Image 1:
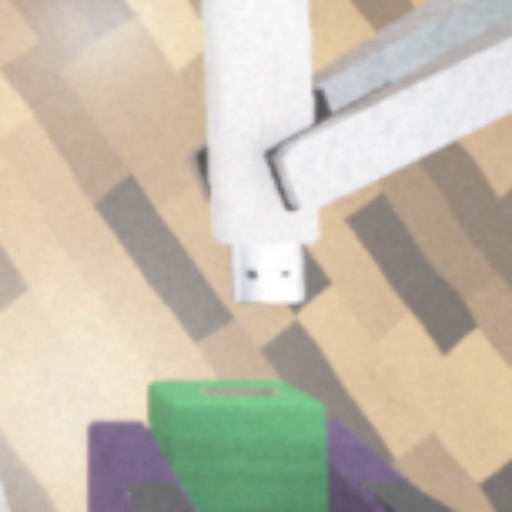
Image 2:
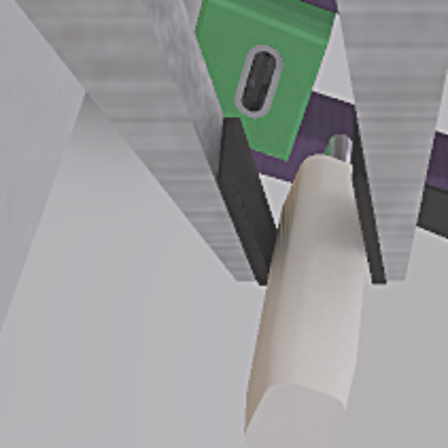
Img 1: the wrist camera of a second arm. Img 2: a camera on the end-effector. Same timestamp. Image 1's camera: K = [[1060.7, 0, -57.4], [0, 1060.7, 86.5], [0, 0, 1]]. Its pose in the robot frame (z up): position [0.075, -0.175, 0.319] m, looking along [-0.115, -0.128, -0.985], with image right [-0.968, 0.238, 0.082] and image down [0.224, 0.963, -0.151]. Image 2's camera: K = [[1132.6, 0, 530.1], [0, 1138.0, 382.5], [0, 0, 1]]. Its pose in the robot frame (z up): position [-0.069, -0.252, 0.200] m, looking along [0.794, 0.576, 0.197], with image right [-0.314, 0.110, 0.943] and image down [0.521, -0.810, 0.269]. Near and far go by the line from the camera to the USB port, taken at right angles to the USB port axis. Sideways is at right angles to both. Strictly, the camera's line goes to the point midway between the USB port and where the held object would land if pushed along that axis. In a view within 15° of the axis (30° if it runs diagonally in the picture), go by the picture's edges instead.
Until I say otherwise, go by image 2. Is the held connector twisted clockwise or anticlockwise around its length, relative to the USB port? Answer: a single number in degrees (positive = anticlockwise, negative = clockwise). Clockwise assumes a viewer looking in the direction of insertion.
-3.3
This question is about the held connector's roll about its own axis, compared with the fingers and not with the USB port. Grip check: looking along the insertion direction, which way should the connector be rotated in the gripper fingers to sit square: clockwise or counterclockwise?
Counterclockwise
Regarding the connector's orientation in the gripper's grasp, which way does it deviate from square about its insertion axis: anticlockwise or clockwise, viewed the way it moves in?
Clockwise
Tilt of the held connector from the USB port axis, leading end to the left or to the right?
left
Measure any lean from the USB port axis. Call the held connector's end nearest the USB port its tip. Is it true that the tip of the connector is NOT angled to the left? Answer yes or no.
no
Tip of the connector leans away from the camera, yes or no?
No
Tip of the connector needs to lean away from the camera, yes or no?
Yes
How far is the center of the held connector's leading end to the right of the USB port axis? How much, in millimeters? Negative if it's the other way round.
+11
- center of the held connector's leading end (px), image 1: [267, 302]
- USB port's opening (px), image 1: [239, 391]
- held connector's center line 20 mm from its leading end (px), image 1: [259, 128]
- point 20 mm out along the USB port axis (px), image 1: [235, 229]
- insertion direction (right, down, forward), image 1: [0.00, 0.99, -0.10]
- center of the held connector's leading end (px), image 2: [332, 161]
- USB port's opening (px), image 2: [258, 82]
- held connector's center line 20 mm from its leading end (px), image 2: [316, 271]
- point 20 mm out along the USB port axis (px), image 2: [228, 171]
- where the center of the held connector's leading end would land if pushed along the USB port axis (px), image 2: [343, 109]
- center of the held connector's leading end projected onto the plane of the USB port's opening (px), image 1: [270, 408]
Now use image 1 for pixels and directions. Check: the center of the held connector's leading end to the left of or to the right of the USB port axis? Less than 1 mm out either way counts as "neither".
right
